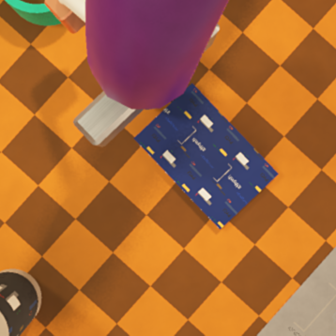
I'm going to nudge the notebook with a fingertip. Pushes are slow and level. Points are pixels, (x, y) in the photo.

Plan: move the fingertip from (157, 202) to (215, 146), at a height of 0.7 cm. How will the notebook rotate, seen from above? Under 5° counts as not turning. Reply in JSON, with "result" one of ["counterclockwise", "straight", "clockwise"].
{"result": "straight"}
